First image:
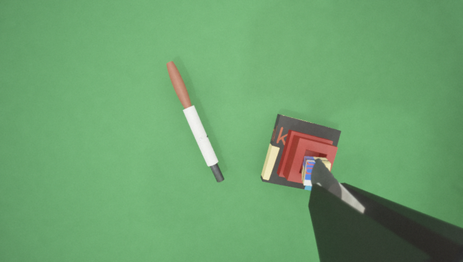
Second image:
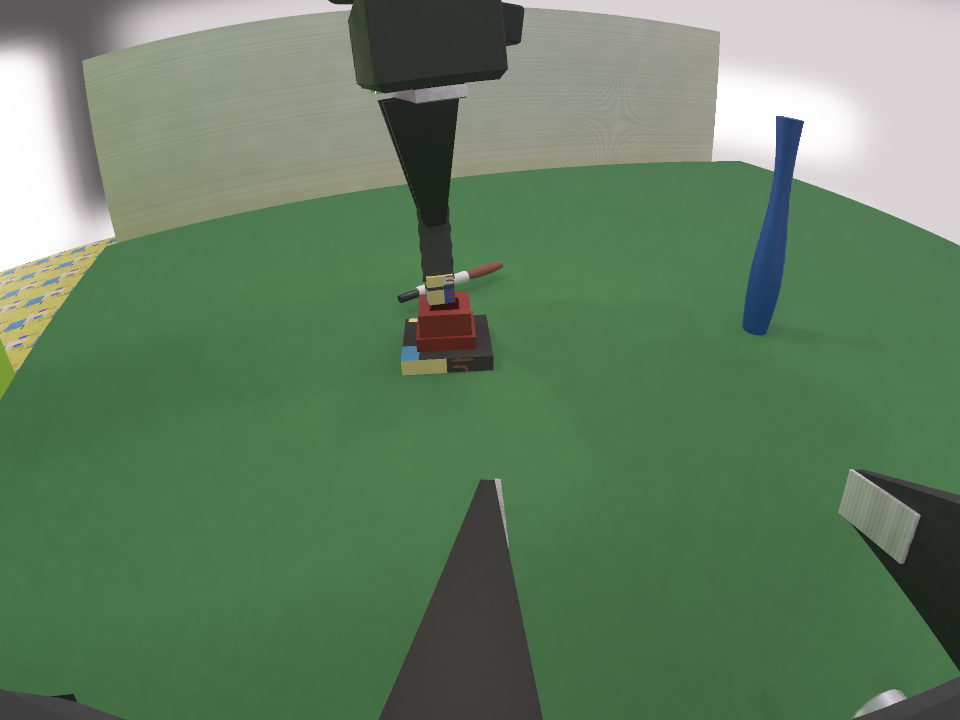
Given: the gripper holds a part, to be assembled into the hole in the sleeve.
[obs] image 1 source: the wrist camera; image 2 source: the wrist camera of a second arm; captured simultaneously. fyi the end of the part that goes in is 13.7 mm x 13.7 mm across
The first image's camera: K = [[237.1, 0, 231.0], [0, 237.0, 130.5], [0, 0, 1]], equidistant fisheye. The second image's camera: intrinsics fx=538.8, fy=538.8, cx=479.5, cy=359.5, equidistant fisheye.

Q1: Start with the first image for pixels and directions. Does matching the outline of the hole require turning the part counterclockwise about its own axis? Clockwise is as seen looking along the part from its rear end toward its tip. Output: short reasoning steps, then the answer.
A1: Across its tip, its midline runs from (303, 166) to (323, 168)
Matched to the hole, that would run from (303, 165) to (323, 170)
So it's rolled about 10° counterclockwise
Answer: no
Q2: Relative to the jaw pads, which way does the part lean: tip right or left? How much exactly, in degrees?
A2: 11 degrees right
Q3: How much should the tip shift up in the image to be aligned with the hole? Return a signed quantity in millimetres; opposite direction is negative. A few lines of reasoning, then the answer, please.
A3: Tip at (313, 167), hole at (313, 163)
Gap along the axis ≈ 1.5 mm
Pushed straight in, it lands at (312, 166)
Its miss has a component of 2.9 px down in the image
Scale that way ≈ 1.55 px/mm
Offset = 2.9 / 1.55 = 1.9 mm
Answer: 1.9
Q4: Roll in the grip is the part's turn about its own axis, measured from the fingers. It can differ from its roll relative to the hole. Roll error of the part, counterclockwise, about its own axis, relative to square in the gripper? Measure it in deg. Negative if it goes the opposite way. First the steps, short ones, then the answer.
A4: Across its tip, its midline runs from (303, 166) to (323, 168)
Square in the fingers, that would run from (303, 167) to (323, 168)
So it's rolled about 2° clockwise
Answer: -2
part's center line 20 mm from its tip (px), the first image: (319, 177)
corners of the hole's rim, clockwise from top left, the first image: (306, 150), (327, 154), (320, 177), (299, 173)
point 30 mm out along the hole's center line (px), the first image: (334, 180)
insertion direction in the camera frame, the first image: [-0.03, -0.14, 0.99]
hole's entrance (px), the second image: (444, 303)
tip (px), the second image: (440, 301)
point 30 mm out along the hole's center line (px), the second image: (441, 250)
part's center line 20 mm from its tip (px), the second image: (437, 264)
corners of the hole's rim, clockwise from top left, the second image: (430, 298), (457, 297), (458, 309), (430, 310)
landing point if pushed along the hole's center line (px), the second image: (440, 303)
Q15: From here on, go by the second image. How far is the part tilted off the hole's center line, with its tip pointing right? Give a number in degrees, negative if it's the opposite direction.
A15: 1
